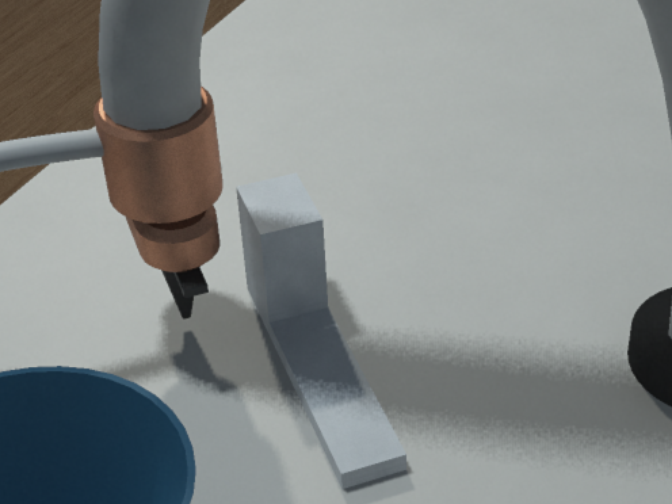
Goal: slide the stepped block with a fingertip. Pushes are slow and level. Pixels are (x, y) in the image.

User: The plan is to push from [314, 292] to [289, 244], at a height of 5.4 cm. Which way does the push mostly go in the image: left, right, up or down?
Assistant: up

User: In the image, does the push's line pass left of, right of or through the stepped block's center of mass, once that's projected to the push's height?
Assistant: Through it

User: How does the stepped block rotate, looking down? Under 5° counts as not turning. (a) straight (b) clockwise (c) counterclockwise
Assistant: a
